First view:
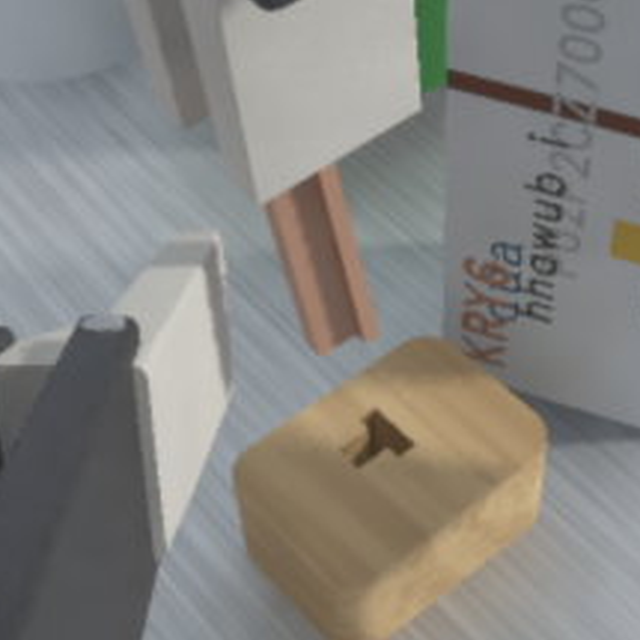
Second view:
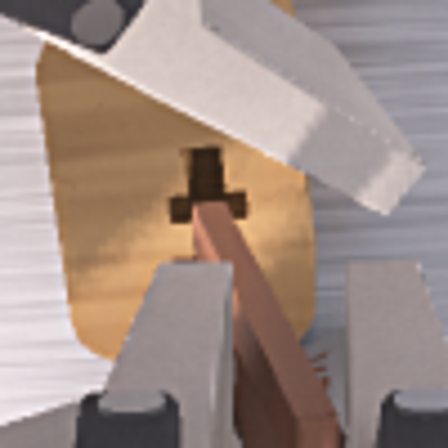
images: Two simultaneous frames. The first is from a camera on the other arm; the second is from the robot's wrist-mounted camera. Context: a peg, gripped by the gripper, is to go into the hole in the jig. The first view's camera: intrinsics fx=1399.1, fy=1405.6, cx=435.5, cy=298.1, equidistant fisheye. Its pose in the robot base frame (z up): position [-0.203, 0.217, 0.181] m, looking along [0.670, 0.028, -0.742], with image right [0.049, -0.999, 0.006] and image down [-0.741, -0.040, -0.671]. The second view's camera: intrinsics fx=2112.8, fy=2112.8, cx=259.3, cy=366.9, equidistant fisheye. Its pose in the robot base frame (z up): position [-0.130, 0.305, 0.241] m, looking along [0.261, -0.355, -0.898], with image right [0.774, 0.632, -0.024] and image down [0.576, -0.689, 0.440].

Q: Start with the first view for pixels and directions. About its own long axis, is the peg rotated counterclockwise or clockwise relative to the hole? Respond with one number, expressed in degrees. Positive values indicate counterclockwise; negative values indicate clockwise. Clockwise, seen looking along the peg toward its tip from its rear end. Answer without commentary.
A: -4
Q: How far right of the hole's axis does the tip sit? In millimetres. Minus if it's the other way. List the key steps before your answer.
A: Tip at (338, 337), hole at (372, 442)
Gap along the axis ≈ 23.9 mm
Pushed straight in, it lands at (346, 446)
Its miss has a component of 25.4 px left
Scale that way ≈ 6.96 px/mm
Offset = 25.4 / 6.96 = 3.6 mm
=> -3.6
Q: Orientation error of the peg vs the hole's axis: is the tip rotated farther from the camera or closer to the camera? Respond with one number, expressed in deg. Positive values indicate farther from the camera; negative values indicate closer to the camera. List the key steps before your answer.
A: Tip at (338, 337)
20 mm back along its center line: (304, 217)
If it were straight, that would be at (331, 228)
The difference has a component of 15.5 px farther from the camera
At about 5.86 px/mm, that's 15.5 / 5.86 = 2.6 mm
Its rear end leans asin(2.6 / 20) = 7° that way, so its tip points closer to the camera
=> -7
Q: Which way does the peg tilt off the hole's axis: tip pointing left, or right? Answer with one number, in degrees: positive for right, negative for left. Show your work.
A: Tip at (338, 337)
20 mm back along its center line: (304, 217)
If it were straight, that would be at (331, 228)
The difference has a component of 27.1 px left
At about 8.29 px/mm, that's 27.1 / 8.29 = 3.3 mm
Its rear end leans asin(3.3 / 20) = 9° that way, so its tip points right
=> 9
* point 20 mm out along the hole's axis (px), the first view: (367, 352)
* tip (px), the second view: (209, 238)
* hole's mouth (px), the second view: (205, 184)
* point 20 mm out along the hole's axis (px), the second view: (196, 253)
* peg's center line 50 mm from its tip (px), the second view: (304, 434)
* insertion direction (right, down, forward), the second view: [0.02, -0.44, 0.90]
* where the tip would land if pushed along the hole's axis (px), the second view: (218, 156)
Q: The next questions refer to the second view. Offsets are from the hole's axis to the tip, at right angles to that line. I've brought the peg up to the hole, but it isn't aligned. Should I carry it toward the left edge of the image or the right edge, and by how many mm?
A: The left edge, 1.1 mm
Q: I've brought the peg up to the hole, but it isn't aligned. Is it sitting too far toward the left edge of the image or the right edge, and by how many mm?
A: The right edge, 1.1 mm
